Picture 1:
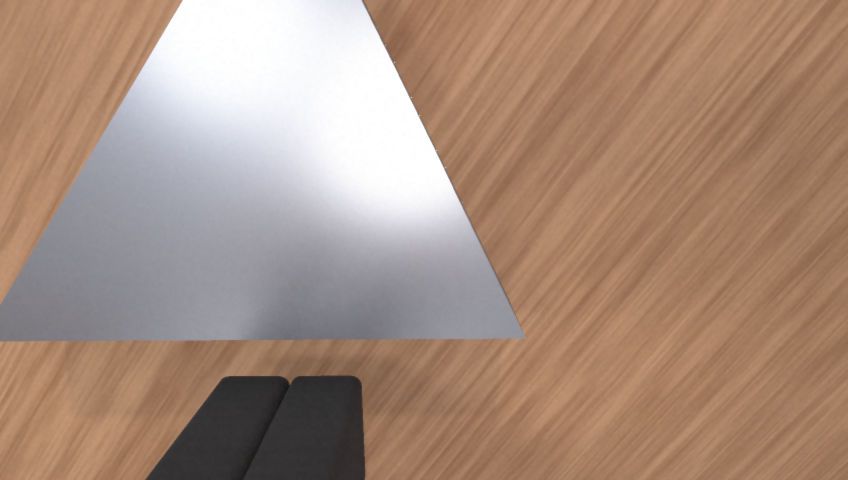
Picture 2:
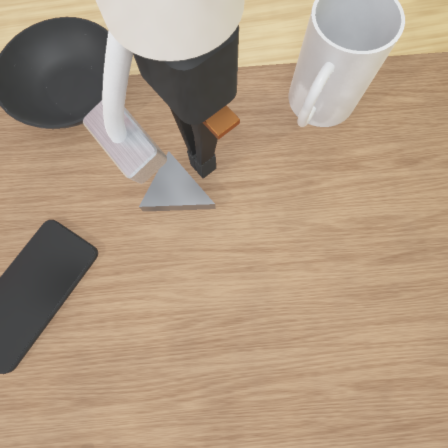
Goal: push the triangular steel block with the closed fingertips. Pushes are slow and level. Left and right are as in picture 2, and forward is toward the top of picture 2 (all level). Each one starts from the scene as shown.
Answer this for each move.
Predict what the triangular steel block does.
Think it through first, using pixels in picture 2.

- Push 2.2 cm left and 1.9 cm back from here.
Center of mass: (175, 189)
Path: (203, 166) to (182, 182)
The line of the push goes through the center of mass.
That leaves almost no lever to turn it.
Answer: It slides along with almost no turn.

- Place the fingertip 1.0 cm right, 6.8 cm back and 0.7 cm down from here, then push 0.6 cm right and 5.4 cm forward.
Center of mass: (175, 189)
Path: (212, 228) to (218, 181)
Looking along the push, its line passes 4.5 cm right of the center of mass.
Pushing on the right turns it counterclockwise.
Answer: It slides, and turns counterclockwise by about 45° (seen from above).
